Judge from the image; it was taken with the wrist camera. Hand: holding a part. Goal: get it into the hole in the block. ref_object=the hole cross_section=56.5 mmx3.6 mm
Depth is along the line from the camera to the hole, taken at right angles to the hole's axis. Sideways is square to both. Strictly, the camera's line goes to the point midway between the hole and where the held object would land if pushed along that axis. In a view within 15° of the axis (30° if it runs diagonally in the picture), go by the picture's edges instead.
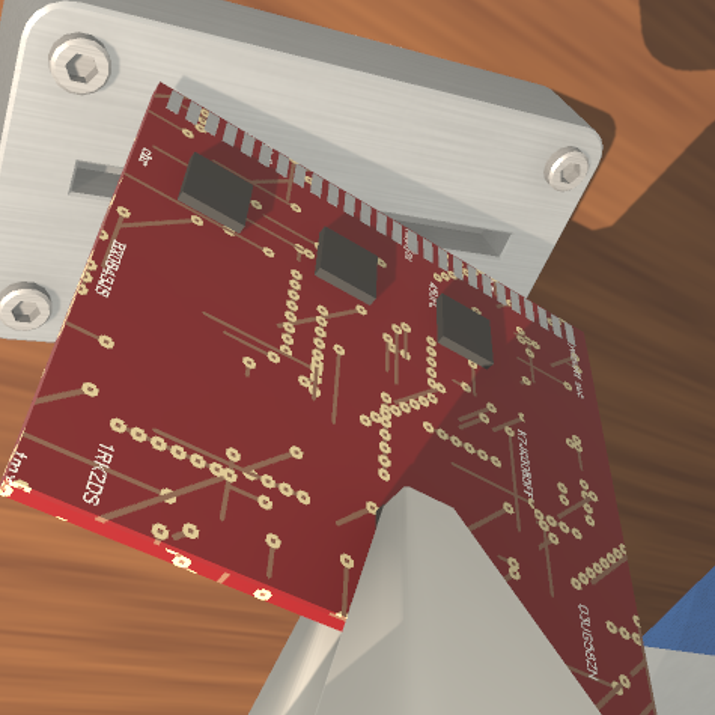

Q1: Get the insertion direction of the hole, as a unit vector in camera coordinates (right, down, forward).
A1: [-0.37, -0.64, 0.68]
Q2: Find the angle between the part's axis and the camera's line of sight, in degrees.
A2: 34 degrees
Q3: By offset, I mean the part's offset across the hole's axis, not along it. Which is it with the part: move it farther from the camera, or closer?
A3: Move it farther from the camera, 3.8 mm.
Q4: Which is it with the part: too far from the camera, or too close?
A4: Too close to the camera, 3.8 mm.
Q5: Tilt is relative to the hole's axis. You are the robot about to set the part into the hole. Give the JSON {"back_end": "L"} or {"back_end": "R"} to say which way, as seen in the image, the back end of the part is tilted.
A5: {"back_end": "L"}
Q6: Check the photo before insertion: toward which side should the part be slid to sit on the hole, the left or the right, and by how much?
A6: The left, 6.3 mm
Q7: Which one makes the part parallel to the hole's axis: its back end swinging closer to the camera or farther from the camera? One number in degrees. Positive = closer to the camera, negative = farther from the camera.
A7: -11
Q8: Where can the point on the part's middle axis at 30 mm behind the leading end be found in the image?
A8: (381,417)
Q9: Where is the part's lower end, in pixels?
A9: (387,222)
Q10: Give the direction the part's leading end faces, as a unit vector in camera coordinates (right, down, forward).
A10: [0.01, -0.67, 0.74]
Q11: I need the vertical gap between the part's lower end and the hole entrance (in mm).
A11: 12.6 mm
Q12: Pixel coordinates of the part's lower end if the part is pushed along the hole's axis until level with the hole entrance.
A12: (347,164)
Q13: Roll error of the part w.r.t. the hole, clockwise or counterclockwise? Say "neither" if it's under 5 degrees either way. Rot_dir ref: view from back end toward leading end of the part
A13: clockwise
